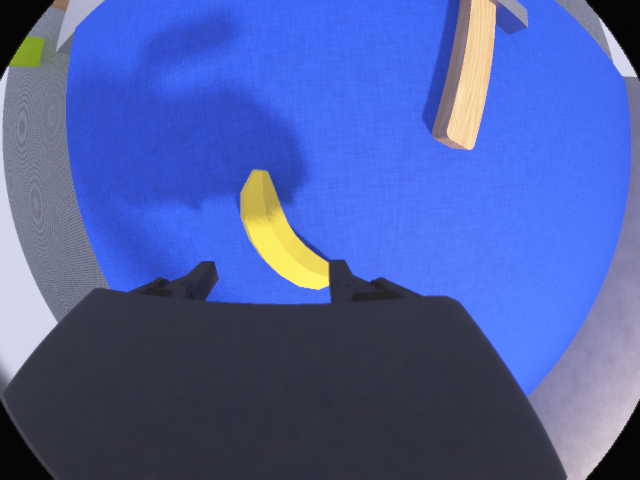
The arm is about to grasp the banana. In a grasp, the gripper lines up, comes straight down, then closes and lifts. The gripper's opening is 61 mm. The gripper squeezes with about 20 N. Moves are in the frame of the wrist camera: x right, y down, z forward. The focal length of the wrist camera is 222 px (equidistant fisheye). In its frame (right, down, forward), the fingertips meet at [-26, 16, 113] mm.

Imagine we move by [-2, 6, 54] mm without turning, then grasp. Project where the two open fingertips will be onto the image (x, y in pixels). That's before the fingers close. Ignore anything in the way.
[244, 268] and [322, 267]

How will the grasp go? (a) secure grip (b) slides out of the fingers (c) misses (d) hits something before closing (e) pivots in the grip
d

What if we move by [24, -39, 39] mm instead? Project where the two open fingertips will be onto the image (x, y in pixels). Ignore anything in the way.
[272, 208] and [360, 206]

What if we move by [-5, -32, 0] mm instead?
[208, 212] and [318, 207]
